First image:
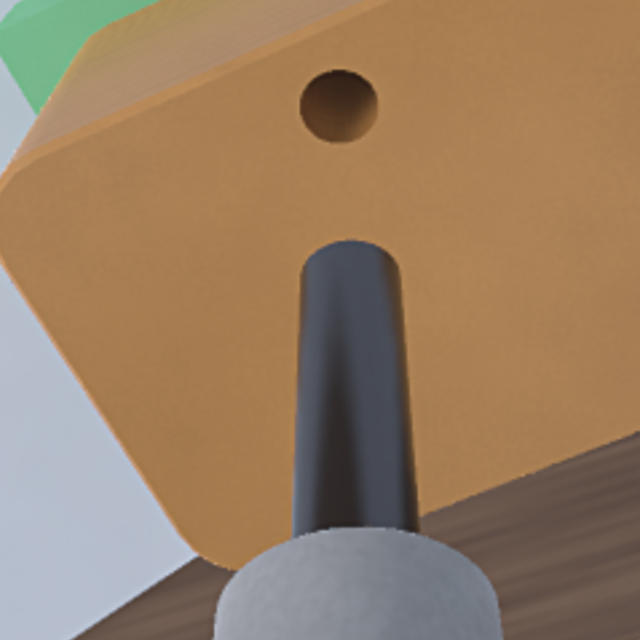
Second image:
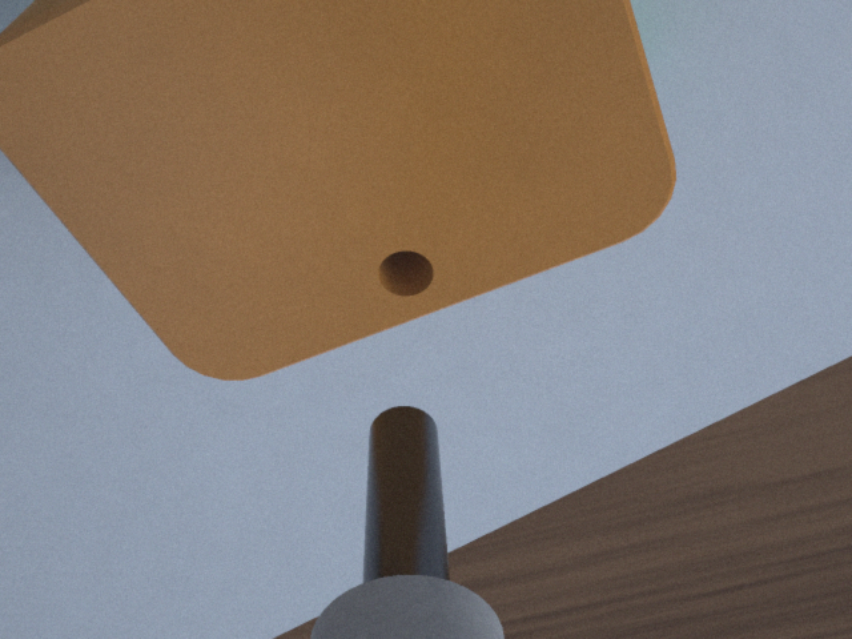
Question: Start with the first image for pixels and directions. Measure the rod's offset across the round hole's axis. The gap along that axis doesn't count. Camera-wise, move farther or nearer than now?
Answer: Nearer
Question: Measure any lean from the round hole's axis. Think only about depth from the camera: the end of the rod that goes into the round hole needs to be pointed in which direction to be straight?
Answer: Away from the camera
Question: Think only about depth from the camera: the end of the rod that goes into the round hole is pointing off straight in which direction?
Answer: Toward the camera
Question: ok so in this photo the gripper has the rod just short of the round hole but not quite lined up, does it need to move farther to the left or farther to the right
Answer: farther to the left
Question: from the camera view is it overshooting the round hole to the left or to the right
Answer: to the right
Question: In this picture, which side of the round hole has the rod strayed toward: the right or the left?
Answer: It has strayed toward the right.
